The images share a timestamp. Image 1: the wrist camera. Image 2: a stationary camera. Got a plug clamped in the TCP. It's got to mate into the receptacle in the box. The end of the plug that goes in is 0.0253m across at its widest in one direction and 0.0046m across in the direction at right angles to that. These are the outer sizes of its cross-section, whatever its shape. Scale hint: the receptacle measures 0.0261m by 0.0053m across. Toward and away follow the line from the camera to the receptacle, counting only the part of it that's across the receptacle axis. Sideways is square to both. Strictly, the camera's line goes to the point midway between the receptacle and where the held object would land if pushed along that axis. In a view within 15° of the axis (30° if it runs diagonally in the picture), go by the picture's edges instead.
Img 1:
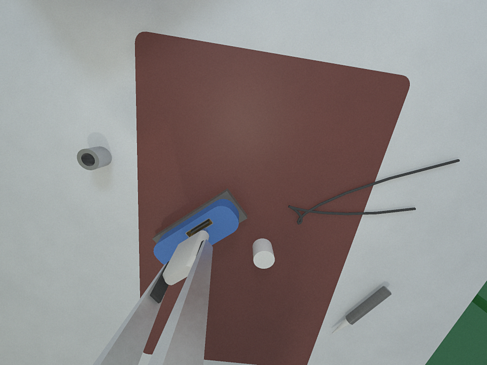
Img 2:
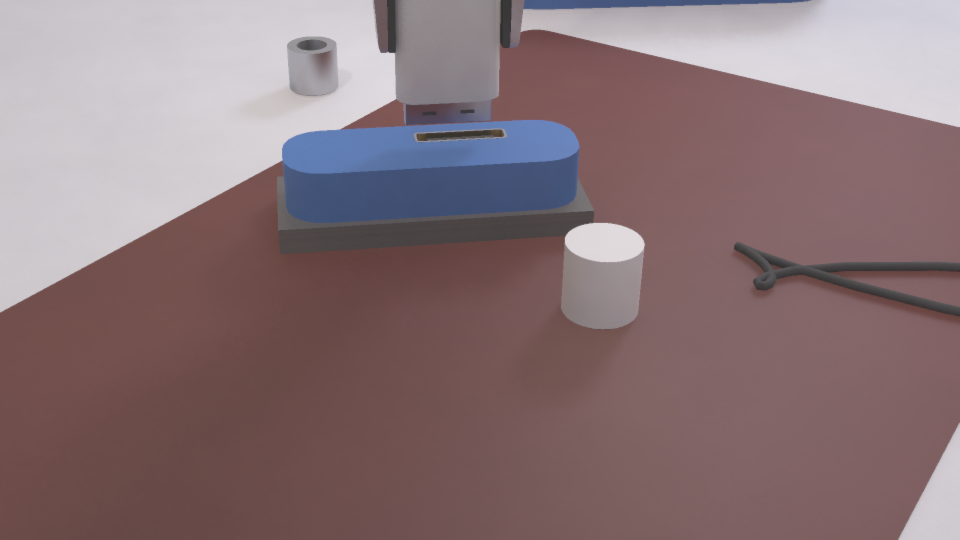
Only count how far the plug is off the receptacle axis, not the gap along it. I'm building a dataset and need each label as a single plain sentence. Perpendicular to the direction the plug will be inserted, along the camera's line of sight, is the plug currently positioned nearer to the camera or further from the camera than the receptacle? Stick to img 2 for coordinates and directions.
It is positioned nearer to the camera.
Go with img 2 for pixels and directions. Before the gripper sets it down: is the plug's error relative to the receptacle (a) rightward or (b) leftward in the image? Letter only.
b
